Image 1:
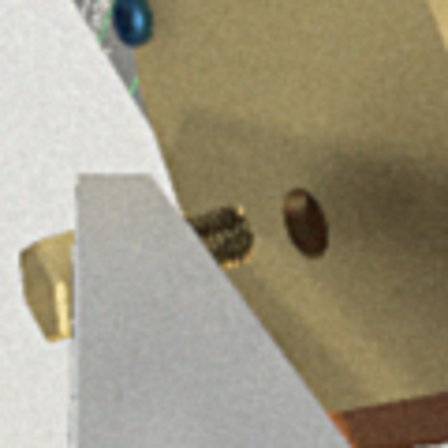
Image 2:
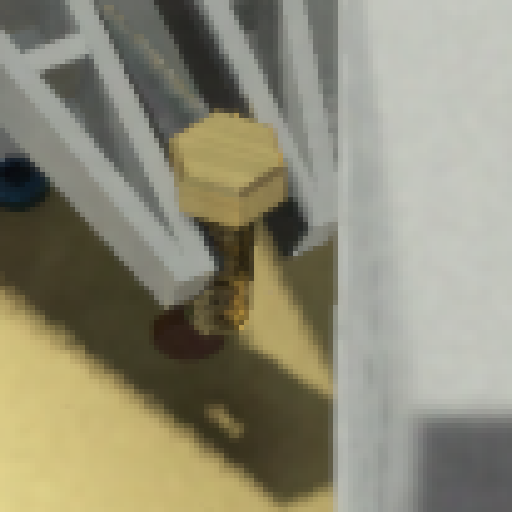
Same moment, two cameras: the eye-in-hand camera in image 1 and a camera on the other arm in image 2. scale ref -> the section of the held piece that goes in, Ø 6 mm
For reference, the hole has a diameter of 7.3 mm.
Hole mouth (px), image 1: (305, 224)
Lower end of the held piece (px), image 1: (239, 233)
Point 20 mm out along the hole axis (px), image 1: (132, 276)
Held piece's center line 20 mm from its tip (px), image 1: (58, 287)
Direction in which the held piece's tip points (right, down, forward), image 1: [0.91, -0.22, 0.35]
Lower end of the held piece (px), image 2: (217, 312)
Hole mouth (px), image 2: (188, 332)
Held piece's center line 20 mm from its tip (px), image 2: (227, 166)
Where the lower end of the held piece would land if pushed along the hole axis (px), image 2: (218, 350)
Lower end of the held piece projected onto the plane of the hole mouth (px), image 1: (283, 219)
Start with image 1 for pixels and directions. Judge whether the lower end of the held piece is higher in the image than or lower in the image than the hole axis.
Higher
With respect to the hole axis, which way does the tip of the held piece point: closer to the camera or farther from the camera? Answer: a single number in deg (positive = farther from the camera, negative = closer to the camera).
-3
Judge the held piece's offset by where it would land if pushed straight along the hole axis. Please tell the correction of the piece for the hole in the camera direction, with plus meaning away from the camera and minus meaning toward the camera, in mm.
-3.4 mm
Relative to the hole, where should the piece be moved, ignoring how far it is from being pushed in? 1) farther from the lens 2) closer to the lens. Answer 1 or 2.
2
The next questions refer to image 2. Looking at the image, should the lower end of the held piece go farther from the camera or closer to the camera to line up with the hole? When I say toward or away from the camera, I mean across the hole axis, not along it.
Farther
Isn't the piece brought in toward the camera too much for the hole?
Yes
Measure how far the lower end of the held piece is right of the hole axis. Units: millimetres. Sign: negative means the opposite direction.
+2.7
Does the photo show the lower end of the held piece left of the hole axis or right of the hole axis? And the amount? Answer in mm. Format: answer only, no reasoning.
Right, 2.7 mm
